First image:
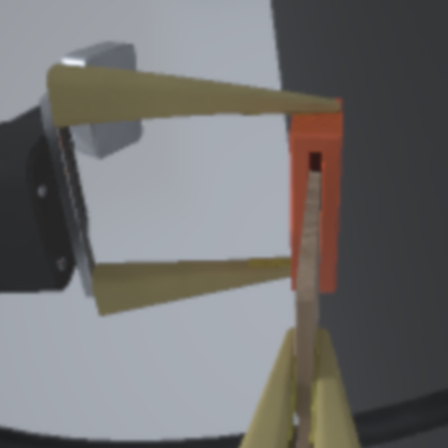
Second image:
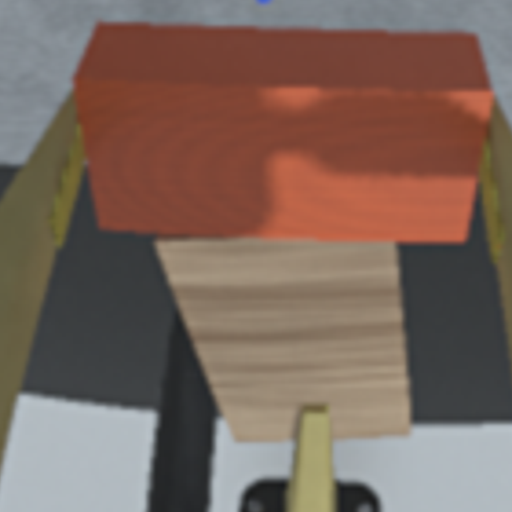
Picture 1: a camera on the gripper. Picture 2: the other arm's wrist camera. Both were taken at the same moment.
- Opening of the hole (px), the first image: (314,213)
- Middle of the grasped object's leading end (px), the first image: (314,235)
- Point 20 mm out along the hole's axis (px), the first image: (312,243)
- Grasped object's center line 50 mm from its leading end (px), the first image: (309,307)
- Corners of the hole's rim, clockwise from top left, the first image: (308,152), (322,152), (319,267), (307,267)
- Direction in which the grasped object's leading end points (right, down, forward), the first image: [0.02, -0.47, 0.88]
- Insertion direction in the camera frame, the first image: [0.02, -0.59, 0.80]
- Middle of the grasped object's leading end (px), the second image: (272,230)
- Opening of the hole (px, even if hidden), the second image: (299,210)
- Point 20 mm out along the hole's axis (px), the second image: (298,274)
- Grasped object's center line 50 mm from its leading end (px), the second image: (304,365)
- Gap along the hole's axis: 7 mm
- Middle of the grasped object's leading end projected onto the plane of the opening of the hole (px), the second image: (272,208)
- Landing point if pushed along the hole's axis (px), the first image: (315,225)
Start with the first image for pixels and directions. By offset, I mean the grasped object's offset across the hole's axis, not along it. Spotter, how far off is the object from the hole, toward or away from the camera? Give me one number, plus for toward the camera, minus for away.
-5 mm
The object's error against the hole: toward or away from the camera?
Away
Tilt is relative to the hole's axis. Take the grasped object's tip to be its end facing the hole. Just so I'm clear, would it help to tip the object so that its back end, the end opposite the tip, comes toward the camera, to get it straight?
No
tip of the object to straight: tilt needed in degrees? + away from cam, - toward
-8°
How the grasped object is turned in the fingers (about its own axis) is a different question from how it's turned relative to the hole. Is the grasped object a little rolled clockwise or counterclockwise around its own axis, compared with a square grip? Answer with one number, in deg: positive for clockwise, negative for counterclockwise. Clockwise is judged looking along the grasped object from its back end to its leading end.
0
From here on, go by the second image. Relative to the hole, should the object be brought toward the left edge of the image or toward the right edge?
It should be brought toward the right edge.
